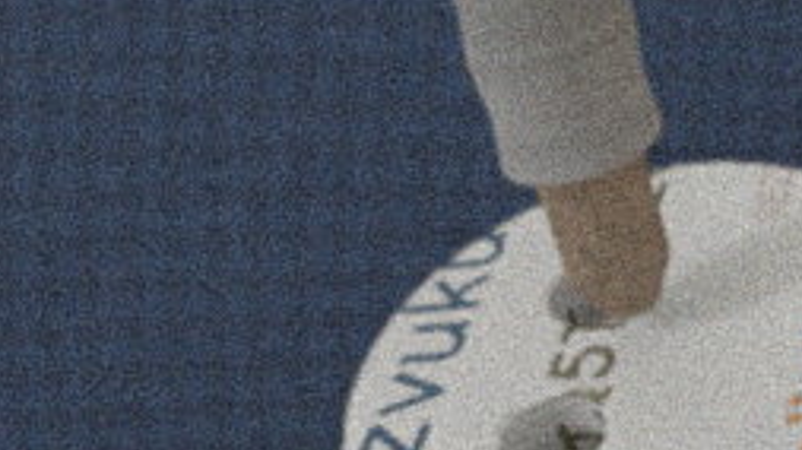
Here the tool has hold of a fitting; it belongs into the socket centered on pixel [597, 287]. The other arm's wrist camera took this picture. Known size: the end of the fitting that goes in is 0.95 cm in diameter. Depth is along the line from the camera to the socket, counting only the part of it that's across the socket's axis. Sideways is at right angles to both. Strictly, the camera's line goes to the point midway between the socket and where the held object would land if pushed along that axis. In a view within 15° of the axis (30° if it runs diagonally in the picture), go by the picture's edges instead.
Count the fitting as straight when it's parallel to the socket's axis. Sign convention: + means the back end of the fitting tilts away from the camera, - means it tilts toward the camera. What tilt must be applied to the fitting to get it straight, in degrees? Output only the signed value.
-4.6
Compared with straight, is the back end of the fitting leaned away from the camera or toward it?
Away from the camera
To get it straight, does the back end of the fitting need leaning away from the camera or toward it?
Toward the camera
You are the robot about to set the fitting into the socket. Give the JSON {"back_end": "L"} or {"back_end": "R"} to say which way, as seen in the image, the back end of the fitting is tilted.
{"back_end": "R"}
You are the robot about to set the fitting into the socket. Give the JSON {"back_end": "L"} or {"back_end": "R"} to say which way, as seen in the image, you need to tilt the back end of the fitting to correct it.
{"back_end": "L"}
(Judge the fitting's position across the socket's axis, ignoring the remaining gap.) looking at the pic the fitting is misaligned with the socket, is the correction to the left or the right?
to the left
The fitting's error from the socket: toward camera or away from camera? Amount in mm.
Toward camera, 7.4 mm.
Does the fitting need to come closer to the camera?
No.
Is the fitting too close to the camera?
Yes.
